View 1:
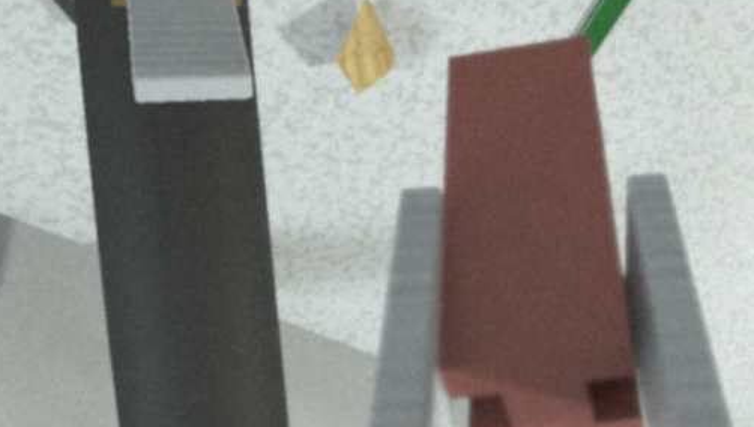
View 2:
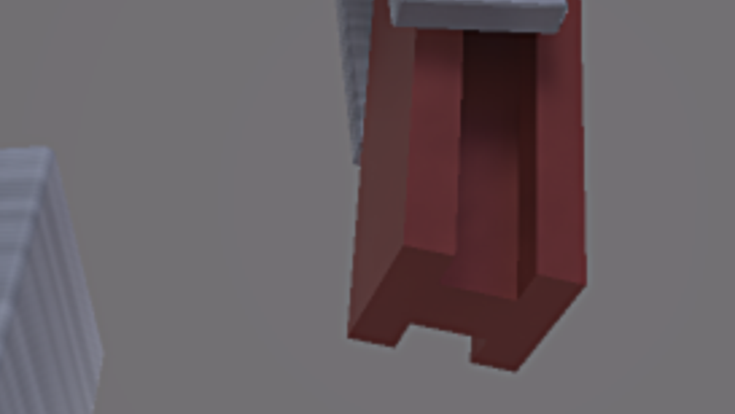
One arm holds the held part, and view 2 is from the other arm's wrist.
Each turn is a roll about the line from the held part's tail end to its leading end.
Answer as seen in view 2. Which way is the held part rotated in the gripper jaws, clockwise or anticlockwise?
clockwise
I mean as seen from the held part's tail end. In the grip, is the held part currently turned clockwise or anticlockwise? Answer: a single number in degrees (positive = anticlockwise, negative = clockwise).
7
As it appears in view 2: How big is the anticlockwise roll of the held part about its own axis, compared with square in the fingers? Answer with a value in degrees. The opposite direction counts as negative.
-7
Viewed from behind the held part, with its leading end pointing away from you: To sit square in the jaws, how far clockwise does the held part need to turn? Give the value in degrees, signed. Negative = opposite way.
7
